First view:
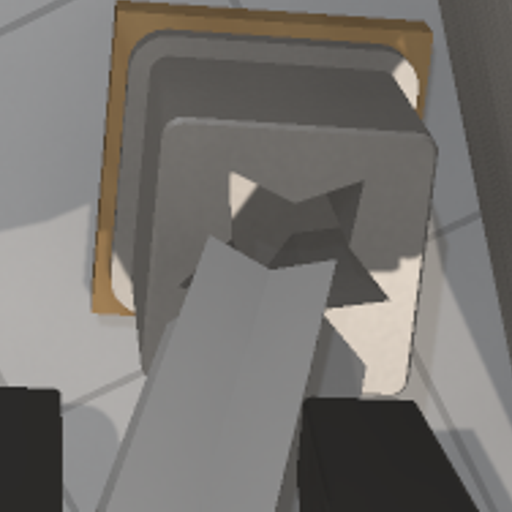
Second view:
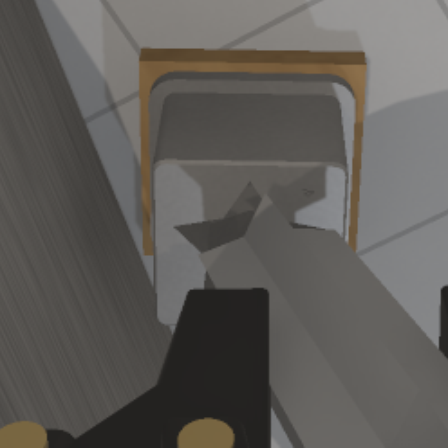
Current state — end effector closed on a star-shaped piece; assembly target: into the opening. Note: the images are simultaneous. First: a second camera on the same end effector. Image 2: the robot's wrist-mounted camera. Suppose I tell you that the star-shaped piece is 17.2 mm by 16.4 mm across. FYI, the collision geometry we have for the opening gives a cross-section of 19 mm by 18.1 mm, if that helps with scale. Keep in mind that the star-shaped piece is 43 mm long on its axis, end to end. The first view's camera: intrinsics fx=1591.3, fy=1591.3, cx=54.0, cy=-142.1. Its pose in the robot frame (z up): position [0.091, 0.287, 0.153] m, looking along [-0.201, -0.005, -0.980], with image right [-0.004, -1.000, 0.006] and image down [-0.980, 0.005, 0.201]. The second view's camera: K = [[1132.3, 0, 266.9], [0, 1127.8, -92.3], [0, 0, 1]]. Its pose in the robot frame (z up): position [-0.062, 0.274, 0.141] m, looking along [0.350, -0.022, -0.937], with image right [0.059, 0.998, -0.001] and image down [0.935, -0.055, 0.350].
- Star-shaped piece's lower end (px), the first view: (267, 318)
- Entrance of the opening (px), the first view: (288, 261)
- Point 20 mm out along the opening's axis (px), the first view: (327, 379)
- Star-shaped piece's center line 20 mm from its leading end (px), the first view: (217, 487)
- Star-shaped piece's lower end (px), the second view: (268, 263)
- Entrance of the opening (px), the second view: (248, 248)
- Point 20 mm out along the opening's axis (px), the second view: (245, 363)
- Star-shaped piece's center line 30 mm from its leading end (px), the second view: (362, 401)
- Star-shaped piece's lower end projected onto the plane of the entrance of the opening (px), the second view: (268, 232)
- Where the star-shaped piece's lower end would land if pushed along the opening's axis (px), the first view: (257, 284)

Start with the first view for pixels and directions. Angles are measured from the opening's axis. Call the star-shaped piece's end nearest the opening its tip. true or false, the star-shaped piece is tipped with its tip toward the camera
true

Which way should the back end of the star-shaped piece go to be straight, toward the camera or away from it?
Toward the camera, by 5.1°.

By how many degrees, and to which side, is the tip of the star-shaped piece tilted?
20.4° to the right

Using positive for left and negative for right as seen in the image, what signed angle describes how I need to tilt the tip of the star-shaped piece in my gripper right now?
20.4°

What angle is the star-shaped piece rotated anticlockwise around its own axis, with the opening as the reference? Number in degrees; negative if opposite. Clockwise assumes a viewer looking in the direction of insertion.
2.0

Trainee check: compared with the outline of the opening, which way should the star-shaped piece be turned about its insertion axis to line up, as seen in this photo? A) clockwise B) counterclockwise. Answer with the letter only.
A

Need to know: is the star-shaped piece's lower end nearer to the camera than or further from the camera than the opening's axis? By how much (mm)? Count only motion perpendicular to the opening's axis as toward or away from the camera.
Further, 1.3 mm
